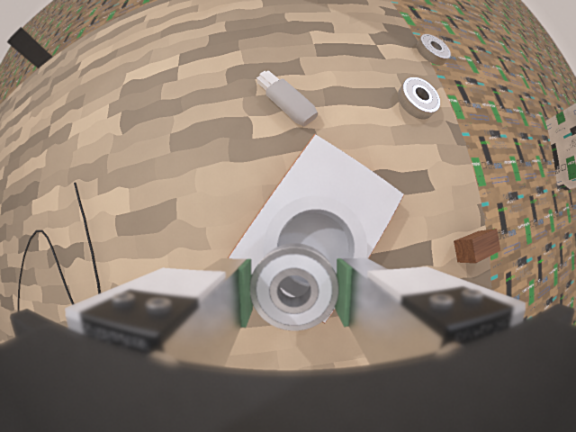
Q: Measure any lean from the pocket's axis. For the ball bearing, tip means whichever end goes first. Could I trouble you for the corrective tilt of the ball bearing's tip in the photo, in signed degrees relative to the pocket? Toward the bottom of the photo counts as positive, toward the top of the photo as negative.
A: +8°
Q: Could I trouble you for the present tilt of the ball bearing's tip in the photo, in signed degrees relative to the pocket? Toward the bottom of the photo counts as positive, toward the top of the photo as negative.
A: -8°
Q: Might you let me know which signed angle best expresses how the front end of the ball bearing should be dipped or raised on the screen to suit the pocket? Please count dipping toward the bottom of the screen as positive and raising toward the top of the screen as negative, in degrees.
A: +8°
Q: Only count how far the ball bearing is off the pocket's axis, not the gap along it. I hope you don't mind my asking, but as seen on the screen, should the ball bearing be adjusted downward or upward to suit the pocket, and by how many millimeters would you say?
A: Upward, 15.6 mm
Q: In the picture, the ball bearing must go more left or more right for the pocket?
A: More right
